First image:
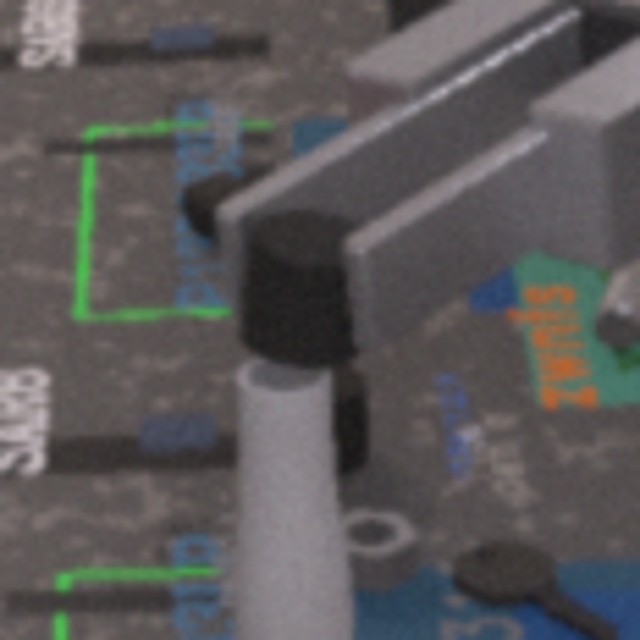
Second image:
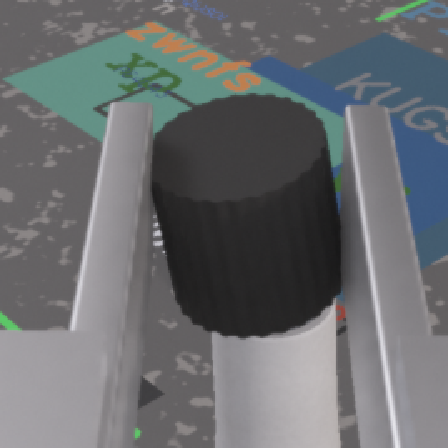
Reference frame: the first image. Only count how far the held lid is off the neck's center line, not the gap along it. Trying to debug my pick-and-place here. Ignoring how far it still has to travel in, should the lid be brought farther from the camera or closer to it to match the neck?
Closer

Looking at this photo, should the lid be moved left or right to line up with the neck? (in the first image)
It should be moved left.

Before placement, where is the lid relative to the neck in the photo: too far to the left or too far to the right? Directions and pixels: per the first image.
It's too far to the right.

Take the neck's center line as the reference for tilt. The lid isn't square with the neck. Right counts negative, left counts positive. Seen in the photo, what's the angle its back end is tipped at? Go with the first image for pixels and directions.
-8°

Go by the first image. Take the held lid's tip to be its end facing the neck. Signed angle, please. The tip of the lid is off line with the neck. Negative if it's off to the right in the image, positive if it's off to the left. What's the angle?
8°

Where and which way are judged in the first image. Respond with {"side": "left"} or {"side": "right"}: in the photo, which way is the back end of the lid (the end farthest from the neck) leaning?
{"side": "right"}
